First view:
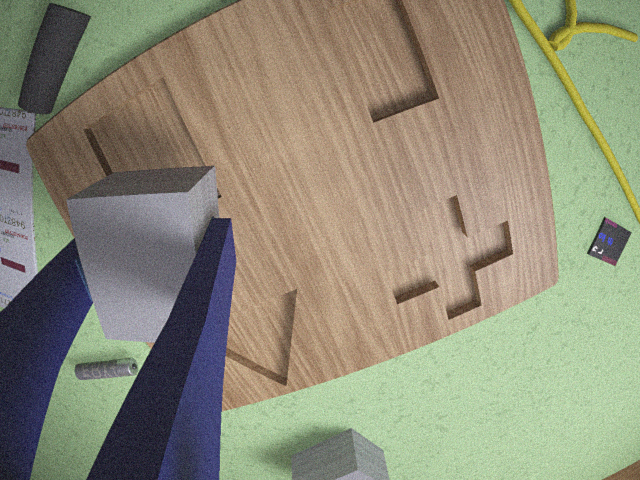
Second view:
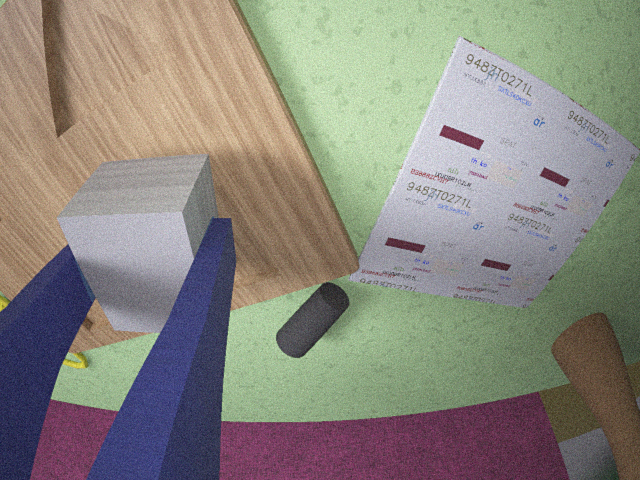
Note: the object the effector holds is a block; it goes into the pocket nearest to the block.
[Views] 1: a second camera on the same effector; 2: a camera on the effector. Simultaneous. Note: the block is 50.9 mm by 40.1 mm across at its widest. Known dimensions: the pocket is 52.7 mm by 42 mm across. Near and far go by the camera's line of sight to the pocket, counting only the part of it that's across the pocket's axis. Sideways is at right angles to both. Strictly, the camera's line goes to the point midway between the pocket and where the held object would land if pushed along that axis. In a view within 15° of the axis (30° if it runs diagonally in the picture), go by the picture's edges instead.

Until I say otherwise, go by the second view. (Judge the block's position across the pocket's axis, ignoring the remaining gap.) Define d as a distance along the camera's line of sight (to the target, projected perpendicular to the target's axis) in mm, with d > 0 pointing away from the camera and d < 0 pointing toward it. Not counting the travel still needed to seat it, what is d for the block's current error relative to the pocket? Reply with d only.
-18.4
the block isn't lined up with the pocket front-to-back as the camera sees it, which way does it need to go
back, away from the camera
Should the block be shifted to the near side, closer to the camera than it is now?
No
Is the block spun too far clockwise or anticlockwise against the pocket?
clockwise
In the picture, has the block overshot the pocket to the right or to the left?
It has overshot to the left.
